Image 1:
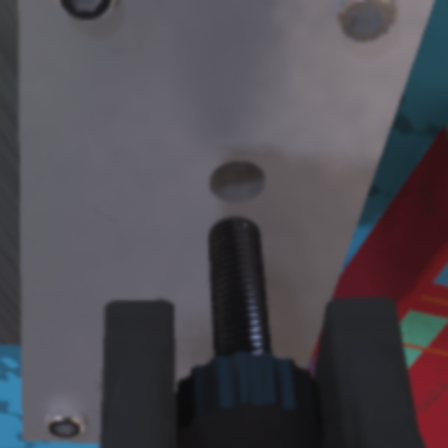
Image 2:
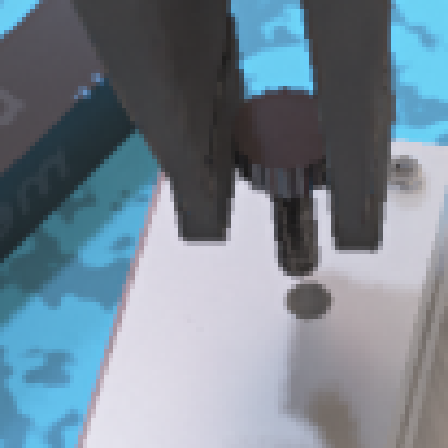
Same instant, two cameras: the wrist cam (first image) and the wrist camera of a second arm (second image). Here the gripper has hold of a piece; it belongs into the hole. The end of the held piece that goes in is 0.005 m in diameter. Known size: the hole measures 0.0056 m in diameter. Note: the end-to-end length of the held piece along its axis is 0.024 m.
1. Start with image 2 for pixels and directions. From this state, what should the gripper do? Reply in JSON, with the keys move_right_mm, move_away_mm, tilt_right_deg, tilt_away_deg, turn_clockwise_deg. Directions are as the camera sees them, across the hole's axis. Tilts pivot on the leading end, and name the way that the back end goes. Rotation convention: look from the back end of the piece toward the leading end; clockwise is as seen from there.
{"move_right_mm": 0.6, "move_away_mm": -0.5, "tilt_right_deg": 0, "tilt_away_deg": -2, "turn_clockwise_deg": 0}

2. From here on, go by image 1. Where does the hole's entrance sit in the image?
[237, 182]

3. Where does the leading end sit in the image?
[233, 233]

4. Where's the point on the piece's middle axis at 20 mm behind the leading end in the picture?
[246, 407]

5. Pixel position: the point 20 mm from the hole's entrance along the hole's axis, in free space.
[249, 344]

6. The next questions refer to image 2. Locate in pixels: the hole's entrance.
[308, 300]

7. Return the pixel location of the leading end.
[298, 262]

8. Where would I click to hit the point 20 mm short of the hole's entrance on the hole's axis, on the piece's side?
[297, 199]

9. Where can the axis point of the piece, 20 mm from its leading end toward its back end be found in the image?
[287, 151]

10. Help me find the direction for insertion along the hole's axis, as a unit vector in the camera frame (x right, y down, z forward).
[-0.01, 0.48, 0.88]

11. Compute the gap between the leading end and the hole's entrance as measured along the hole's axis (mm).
7.3 mm

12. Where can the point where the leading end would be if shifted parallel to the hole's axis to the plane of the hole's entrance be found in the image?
[302, 297]

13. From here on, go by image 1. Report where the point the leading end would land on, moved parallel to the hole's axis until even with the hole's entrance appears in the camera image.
[230, 179]
